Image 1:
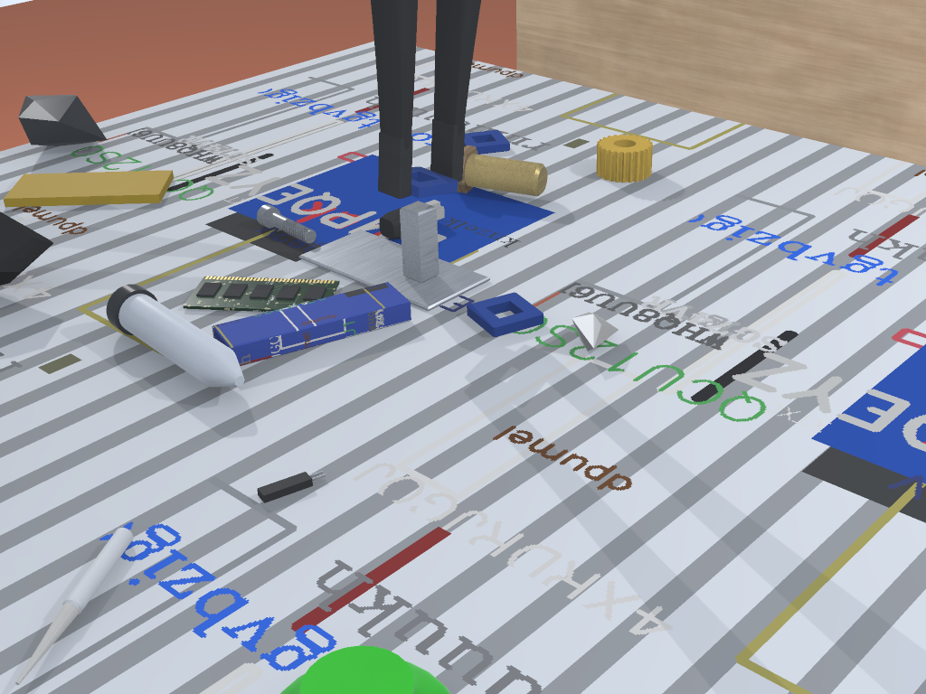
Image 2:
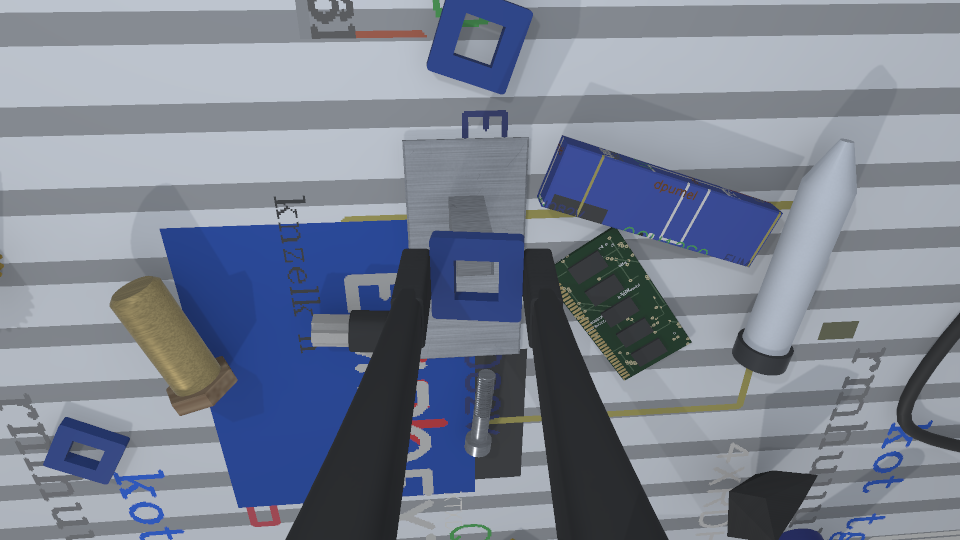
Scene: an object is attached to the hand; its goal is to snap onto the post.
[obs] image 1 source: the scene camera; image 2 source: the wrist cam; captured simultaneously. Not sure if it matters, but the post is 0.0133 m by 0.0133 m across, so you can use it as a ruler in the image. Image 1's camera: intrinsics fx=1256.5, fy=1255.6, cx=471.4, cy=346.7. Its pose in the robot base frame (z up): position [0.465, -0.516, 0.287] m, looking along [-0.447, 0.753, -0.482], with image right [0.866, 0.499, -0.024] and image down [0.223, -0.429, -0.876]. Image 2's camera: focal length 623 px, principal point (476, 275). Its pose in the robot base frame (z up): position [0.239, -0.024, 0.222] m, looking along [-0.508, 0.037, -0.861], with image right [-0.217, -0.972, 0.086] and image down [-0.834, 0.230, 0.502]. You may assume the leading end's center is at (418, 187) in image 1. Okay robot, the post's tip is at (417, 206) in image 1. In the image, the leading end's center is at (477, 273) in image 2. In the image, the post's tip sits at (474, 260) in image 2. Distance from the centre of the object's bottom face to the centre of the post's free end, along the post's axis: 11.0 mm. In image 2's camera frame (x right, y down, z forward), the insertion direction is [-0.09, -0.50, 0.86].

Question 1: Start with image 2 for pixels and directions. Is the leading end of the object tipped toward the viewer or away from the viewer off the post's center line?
away
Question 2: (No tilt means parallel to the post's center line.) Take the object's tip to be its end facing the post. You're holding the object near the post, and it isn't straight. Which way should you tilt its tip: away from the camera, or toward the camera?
toward
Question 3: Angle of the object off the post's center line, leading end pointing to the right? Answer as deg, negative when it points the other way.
9
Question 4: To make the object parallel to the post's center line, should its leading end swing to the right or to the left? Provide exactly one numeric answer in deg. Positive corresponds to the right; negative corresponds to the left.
-9
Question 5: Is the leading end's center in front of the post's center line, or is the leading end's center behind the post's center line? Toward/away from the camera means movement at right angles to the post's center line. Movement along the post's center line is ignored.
in front
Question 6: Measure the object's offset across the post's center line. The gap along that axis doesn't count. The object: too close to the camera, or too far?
Too close
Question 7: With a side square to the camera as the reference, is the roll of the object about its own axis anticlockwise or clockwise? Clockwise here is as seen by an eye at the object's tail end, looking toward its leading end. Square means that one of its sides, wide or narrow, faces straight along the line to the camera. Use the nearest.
anticlockwise
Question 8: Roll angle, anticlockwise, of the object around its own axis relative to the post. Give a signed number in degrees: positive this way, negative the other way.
0
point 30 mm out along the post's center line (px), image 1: (415, 150)
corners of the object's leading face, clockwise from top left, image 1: (378, 182), (418, 176), (458, 191), (419, 198)
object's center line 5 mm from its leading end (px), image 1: (419, 177)
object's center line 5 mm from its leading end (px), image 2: (476, 280)
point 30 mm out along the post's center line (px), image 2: (483, 309)
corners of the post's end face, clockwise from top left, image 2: (457, 245), (491, 244), (491, 273), (457, 275)
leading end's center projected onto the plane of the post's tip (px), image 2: (474, 256)
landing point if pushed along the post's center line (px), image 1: (419, 207)
